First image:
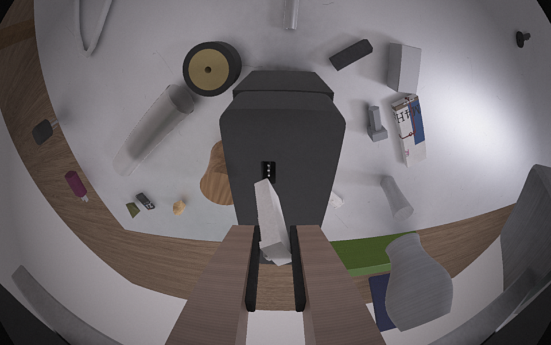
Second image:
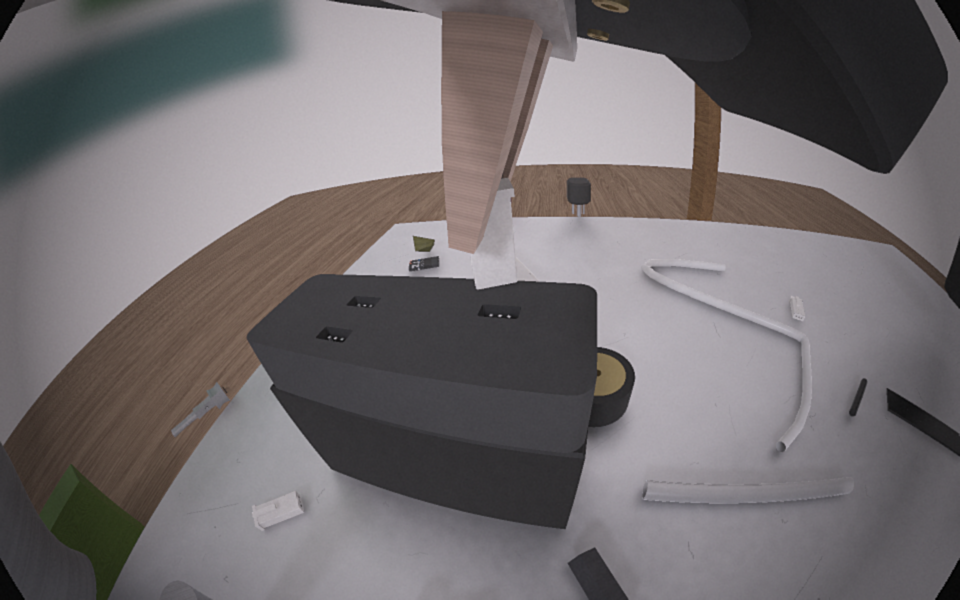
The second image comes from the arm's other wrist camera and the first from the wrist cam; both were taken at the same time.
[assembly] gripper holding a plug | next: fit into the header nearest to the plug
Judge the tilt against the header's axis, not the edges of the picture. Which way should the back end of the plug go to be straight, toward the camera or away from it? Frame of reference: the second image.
Away from the camera, by 12°.
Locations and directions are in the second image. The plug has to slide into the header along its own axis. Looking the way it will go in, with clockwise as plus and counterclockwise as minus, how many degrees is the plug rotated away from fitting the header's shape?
-22°
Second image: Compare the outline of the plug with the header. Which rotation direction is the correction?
Clockwise
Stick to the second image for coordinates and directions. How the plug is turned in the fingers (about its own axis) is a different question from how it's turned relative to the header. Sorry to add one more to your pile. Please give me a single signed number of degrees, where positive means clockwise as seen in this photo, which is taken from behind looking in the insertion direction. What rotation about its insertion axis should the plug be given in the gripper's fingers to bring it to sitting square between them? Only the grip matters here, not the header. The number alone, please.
22
